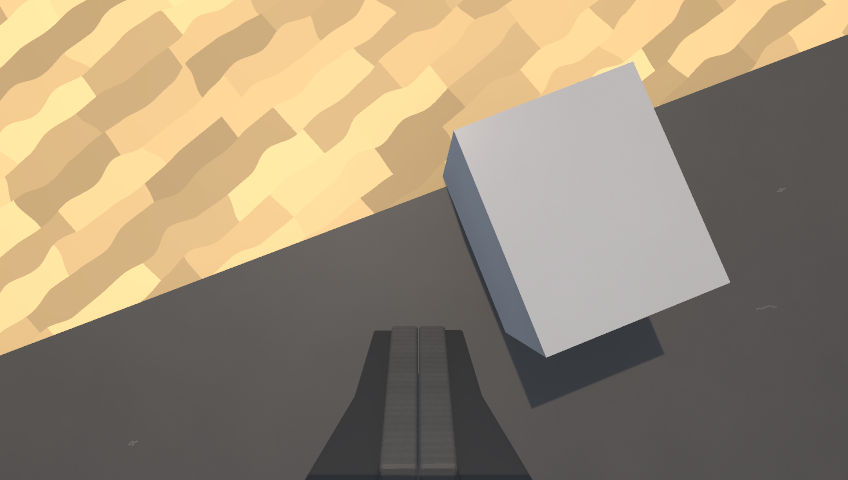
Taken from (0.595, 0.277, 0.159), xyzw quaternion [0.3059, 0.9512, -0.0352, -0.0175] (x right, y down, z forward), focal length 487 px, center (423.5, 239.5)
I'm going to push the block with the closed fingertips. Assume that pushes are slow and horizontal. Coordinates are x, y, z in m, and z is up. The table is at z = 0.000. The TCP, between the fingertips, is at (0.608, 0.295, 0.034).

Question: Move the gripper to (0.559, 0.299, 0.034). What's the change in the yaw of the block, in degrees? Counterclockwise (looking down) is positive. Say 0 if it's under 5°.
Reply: 32
